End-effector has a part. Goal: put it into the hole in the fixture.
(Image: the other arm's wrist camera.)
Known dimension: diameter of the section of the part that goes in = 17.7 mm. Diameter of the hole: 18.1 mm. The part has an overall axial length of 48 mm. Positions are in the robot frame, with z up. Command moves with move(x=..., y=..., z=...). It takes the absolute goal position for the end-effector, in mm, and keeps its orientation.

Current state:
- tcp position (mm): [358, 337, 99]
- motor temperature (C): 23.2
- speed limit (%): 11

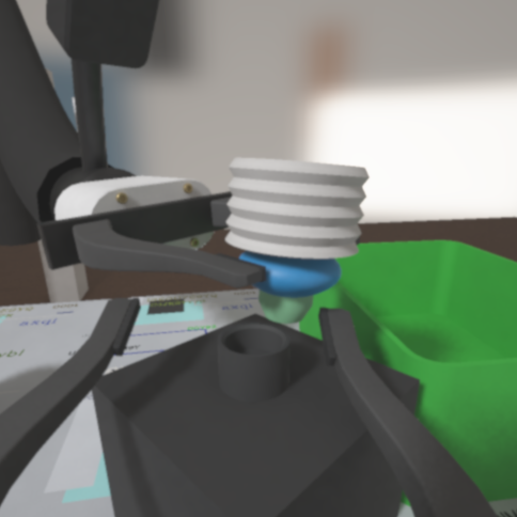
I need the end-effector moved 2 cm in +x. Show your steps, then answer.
Now at [358, 337, 99]
Move by [20, 0, 0]
x: 358 + 20 = 378
y: 337 + 0 = 337
z: 99 + 0 = 99
=> move(x=378, y=337, z=99)
